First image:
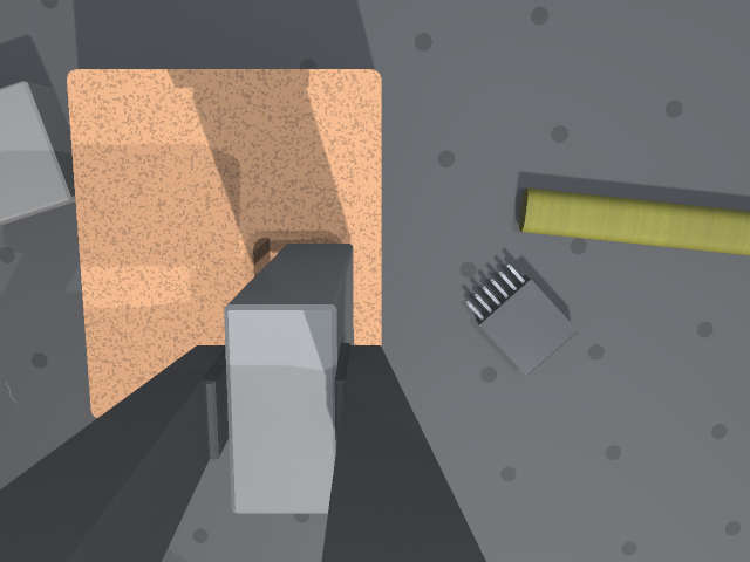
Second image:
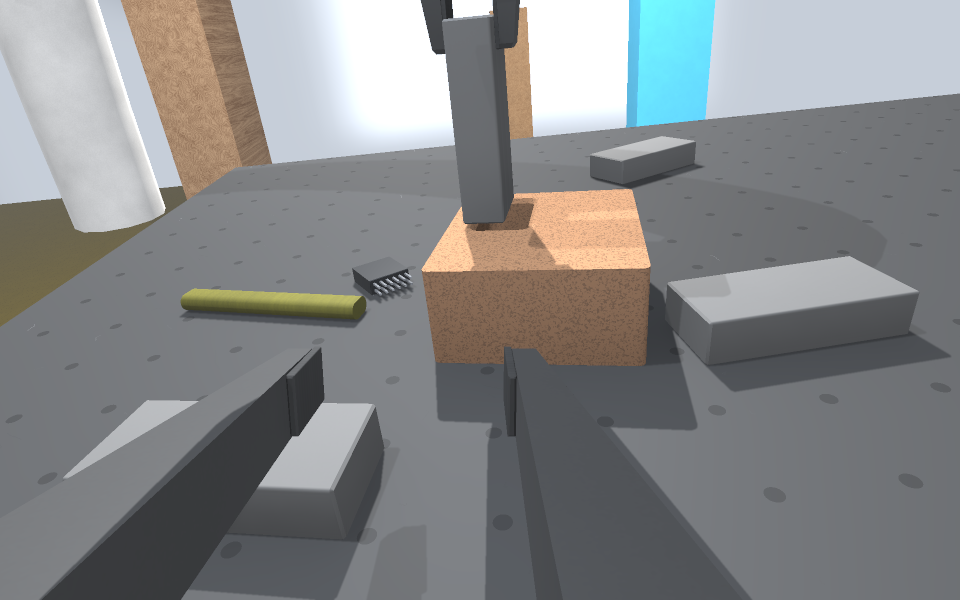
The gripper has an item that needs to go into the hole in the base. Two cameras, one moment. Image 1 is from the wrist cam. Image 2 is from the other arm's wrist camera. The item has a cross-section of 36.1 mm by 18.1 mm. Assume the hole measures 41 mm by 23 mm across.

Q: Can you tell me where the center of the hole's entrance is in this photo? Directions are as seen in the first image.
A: (295, 312)
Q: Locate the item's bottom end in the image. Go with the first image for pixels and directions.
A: (320, 309)
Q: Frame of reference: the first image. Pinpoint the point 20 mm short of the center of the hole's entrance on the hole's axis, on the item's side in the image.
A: (287, 330)
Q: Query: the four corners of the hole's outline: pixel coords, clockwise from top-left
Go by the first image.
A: (251, 238), (337, 238), (338, 384), (256, 384)
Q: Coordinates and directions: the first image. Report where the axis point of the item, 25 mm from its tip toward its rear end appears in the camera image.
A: (312, 331)
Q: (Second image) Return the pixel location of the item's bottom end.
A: (490, 210)
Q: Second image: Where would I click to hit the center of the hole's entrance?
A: (505, 213)
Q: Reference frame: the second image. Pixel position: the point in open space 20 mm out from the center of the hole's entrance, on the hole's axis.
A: (502, 169)
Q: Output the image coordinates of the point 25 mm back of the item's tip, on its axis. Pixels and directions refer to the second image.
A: (485, 155)
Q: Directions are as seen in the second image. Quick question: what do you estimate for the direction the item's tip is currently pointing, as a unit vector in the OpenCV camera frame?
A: [0.09, 0.89, 0.45]
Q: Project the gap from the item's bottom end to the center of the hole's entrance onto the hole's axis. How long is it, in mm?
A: 1.9 mm
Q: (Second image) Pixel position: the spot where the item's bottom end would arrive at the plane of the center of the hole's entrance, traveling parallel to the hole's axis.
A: (490, 214)
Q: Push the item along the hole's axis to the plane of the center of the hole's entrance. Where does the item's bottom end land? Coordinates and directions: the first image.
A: (320, 307)
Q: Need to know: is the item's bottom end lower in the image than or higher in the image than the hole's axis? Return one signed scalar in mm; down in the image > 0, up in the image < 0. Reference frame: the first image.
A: -1.3
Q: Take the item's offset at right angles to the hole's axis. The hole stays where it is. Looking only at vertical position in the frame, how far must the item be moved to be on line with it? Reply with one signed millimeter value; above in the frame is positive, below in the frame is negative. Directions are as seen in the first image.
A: -1.3 mm
